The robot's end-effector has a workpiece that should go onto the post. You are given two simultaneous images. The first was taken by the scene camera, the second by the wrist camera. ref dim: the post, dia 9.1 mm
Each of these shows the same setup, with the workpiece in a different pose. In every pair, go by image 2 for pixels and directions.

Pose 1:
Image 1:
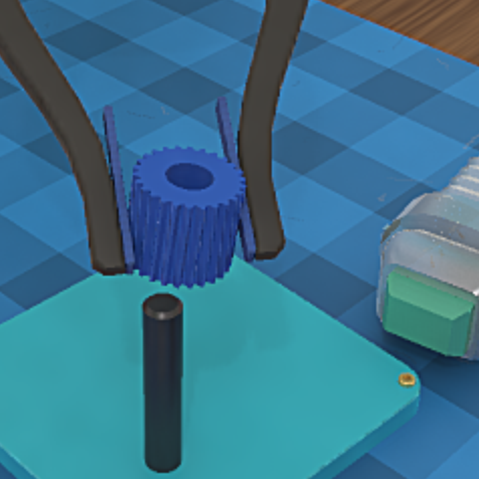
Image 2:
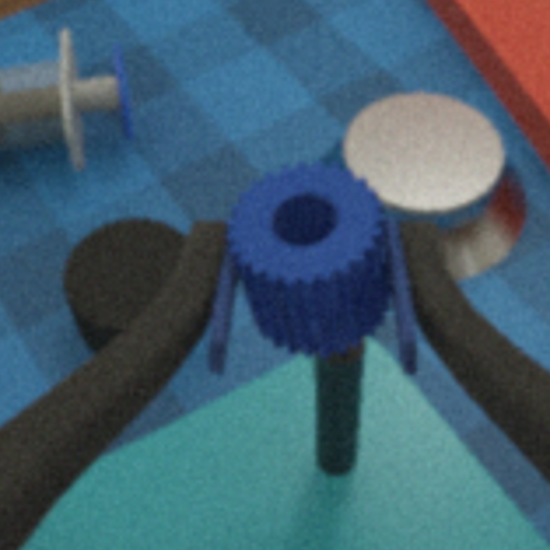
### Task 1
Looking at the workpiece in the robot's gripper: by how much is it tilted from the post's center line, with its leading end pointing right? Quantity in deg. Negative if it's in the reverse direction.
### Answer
7

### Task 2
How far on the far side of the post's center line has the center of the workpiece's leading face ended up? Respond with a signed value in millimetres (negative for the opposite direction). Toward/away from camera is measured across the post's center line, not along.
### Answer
0
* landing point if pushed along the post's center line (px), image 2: [321, 338]

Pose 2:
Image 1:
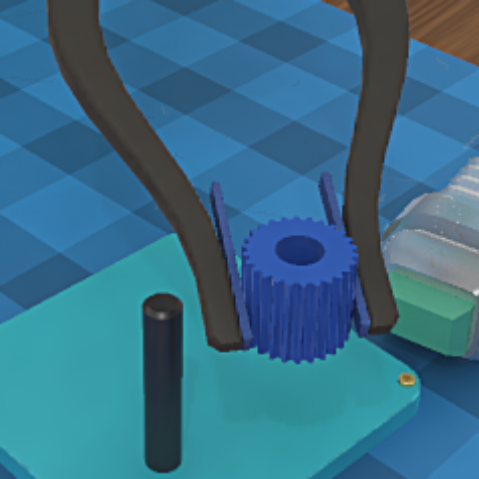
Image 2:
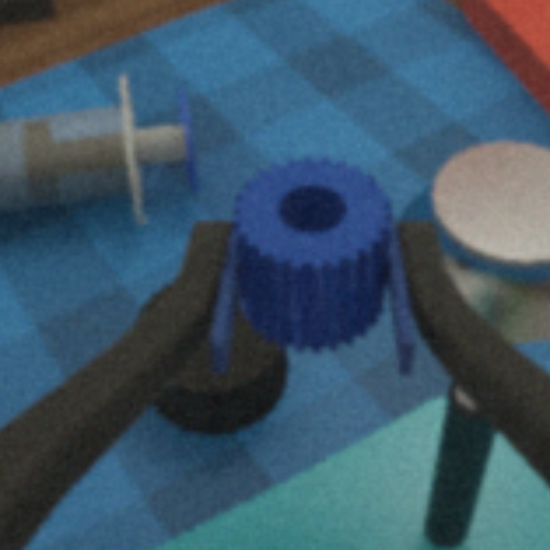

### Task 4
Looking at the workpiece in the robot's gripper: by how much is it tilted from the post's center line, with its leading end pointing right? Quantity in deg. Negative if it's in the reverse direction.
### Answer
0

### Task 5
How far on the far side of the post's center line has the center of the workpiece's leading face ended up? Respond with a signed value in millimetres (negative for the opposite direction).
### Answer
13
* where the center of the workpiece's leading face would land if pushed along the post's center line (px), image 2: [313, 309]

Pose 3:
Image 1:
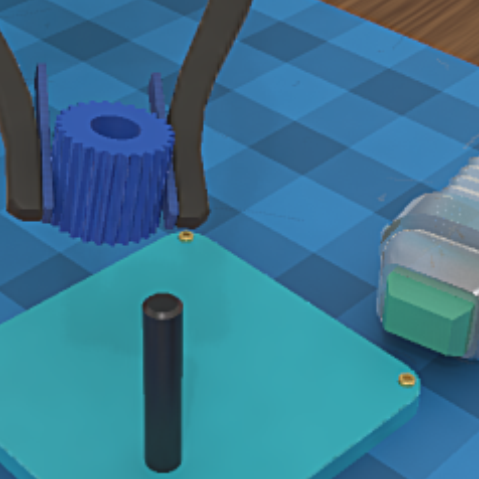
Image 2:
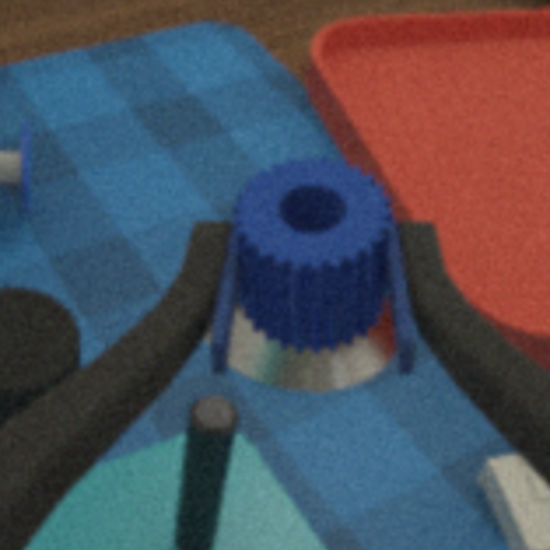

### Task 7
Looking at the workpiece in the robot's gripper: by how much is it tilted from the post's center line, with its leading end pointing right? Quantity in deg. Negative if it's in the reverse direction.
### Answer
9

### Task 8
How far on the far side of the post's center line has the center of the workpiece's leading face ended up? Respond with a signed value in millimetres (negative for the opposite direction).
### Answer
6
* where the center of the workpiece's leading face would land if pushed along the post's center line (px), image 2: [287, 400]

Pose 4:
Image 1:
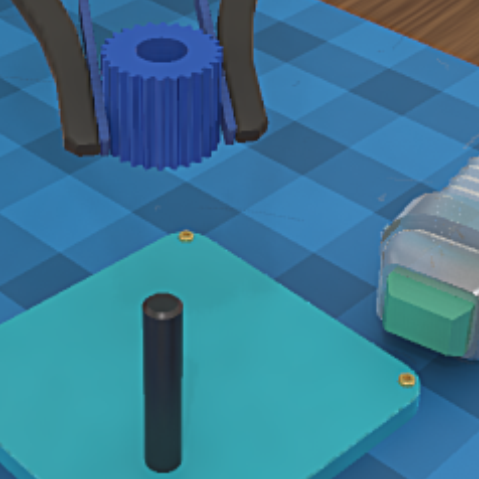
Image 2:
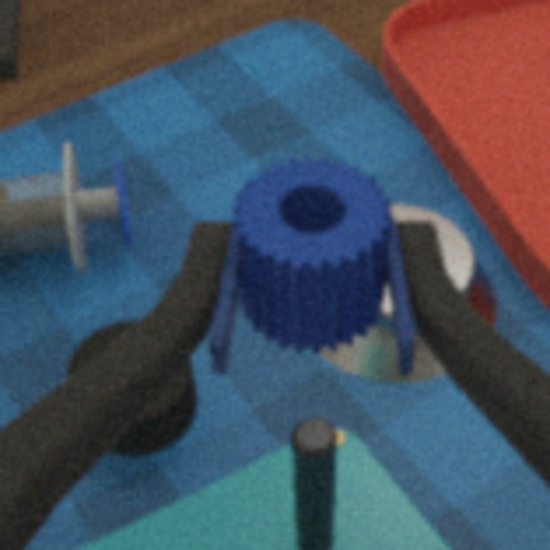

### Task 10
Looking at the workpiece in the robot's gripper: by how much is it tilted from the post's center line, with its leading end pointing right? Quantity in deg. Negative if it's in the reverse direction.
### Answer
0

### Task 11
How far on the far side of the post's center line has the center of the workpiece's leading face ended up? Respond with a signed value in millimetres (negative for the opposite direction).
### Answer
0
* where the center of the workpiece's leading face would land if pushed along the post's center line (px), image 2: [314, 434]

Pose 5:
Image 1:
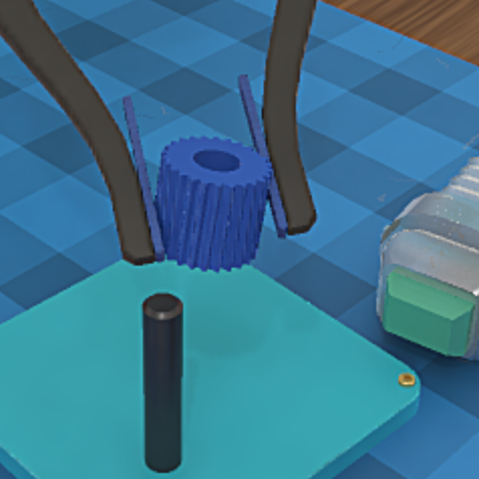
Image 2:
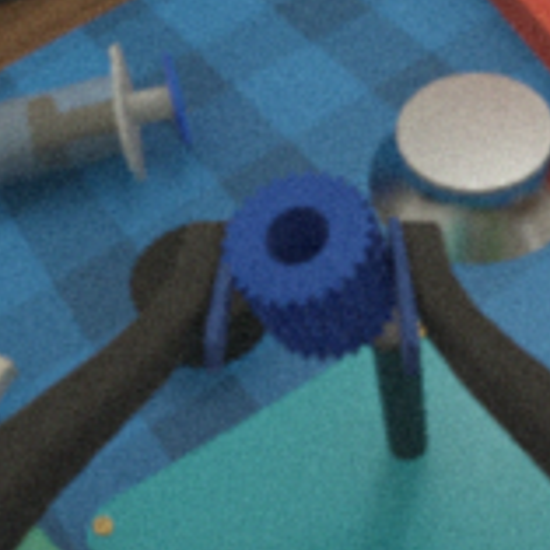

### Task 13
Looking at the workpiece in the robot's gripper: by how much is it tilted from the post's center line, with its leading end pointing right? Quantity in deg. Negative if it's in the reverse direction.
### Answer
9

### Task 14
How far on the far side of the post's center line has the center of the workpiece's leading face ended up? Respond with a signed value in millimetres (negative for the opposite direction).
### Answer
-1
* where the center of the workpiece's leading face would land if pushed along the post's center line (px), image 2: [341, 339]

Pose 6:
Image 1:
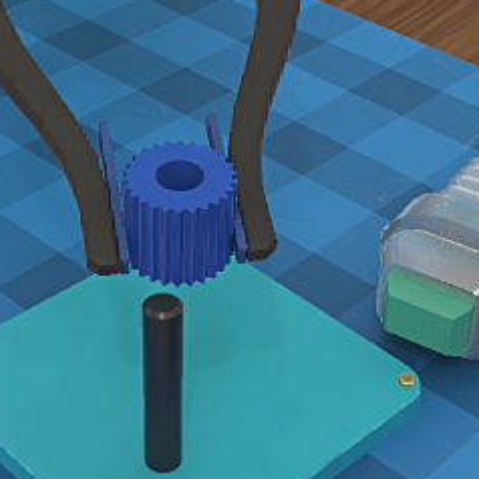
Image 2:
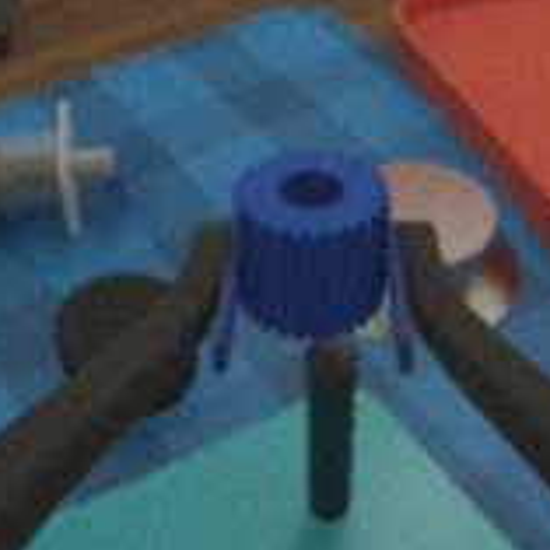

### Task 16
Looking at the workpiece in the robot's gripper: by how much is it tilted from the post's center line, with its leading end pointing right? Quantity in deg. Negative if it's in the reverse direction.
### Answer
0

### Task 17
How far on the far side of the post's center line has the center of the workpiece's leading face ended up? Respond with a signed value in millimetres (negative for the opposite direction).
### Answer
0
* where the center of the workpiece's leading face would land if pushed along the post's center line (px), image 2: [311, 351]
